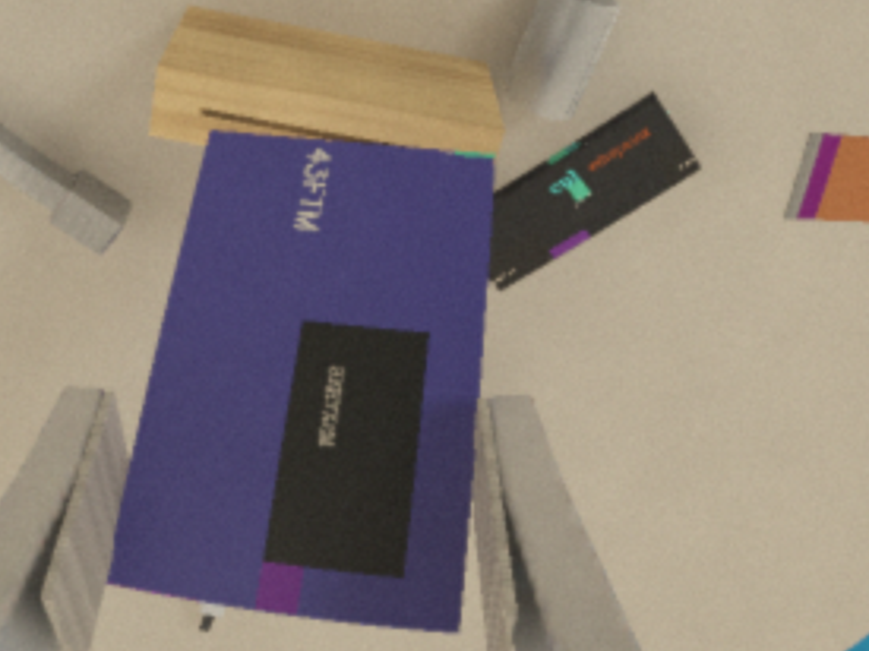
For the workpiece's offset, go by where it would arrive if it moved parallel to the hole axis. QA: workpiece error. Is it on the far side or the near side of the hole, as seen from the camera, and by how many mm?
Near side, 7.1 mm

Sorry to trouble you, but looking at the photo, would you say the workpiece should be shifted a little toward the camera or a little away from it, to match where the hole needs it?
away

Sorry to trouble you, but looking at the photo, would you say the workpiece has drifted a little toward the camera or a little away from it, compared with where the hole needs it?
toward

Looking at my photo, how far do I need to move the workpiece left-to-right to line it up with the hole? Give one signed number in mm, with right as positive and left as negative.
-3.7 mm

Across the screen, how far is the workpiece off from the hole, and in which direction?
3.7 mm to the right

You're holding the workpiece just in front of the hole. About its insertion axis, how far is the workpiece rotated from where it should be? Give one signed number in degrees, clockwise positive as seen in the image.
-11.4°

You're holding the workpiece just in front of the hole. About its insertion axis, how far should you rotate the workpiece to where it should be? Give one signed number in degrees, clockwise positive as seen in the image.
+11.4°

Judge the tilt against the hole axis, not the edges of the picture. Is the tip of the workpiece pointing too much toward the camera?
Yes

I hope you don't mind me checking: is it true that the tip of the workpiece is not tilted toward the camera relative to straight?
No

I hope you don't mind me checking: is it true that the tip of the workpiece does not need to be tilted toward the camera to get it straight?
Yes

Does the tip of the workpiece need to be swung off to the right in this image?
No.

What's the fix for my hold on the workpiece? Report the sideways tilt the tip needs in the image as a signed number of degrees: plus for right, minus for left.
-4.7°

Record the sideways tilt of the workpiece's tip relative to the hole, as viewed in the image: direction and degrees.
Right, 4.7°

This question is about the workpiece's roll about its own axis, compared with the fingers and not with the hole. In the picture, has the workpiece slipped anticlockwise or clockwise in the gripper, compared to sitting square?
anticlockwise

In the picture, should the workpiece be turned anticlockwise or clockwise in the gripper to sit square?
clockwise
